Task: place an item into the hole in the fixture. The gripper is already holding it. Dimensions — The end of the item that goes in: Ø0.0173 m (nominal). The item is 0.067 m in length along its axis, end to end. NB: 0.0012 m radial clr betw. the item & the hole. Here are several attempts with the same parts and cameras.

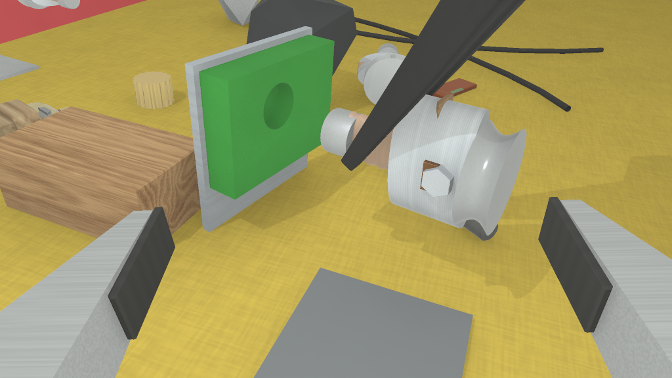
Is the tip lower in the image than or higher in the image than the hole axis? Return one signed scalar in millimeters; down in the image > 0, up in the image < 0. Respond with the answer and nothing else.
2
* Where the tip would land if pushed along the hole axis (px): (276, 109)
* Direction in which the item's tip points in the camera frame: [-0.84, -0.31, 0.45]

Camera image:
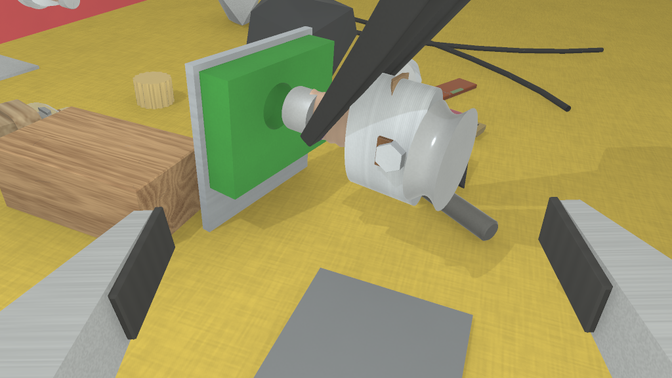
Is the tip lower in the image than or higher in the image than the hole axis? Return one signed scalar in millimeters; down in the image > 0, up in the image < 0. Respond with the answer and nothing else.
-2
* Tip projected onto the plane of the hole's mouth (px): (274, 100)
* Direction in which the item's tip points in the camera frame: [-0.84, -0.34, 0.43]

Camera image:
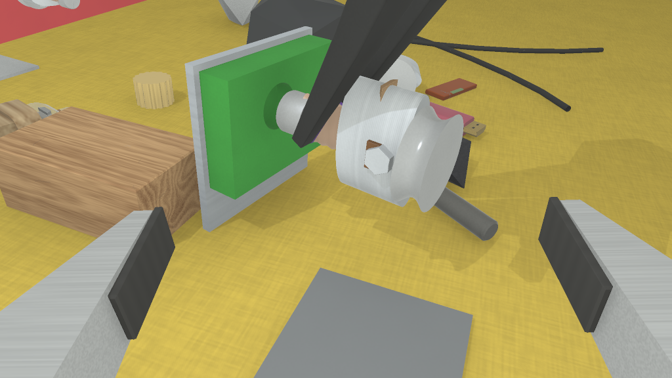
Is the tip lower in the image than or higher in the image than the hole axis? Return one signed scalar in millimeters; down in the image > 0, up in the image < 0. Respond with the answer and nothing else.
0
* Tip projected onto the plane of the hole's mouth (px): (279, 107)
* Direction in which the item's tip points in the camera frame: [-0.84, -0.35, 0.42]

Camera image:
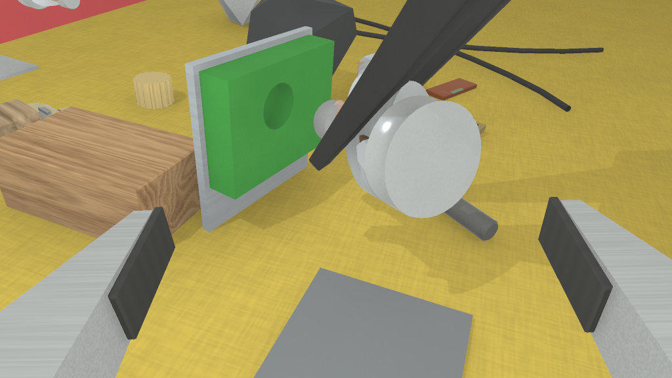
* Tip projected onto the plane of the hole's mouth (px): (294, 107)
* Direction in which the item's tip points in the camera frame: [-0.47, -0.30, 0.83]

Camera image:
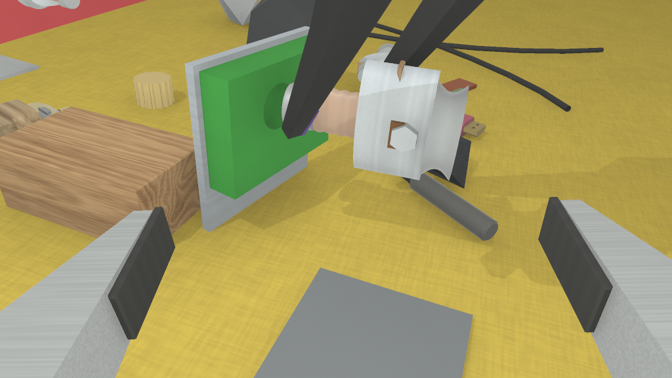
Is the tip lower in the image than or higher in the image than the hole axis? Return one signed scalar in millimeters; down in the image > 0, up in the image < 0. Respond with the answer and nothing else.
-2
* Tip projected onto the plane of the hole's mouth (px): (277, 100)
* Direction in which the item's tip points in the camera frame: [-0.96, -0.20, 0.18]

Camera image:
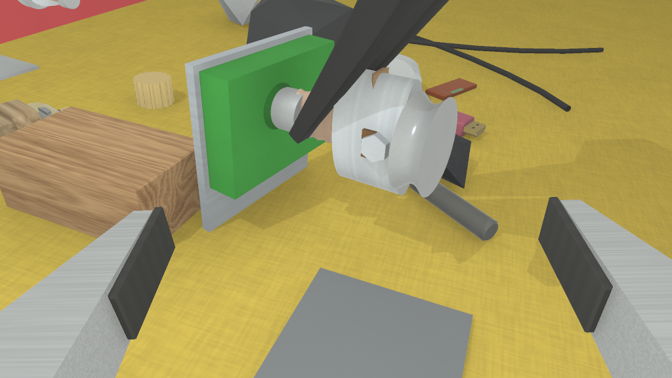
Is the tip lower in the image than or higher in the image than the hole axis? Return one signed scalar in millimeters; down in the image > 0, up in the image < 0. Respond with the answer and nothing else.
0
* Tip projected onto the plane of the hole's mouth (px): (279, 106)
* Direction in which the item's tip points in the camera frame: [-0.85, -0.28, 0.44]

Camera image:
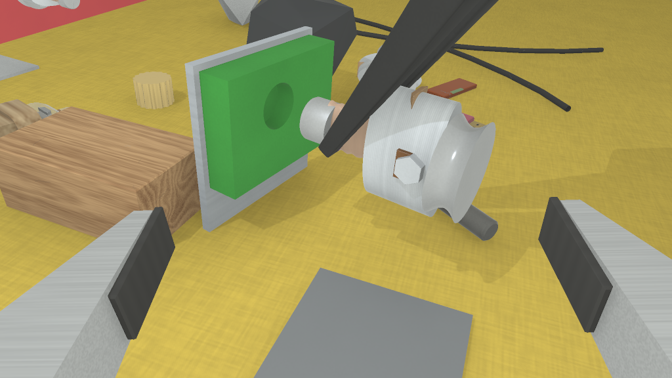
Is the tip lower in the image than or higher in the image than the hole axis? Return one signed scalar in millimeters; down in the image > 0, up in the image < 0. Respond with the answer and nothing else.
0
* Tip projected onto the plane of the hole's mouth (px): (279, 106)
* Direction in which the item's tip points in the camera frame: [-0.84, -0.34, 0.43]
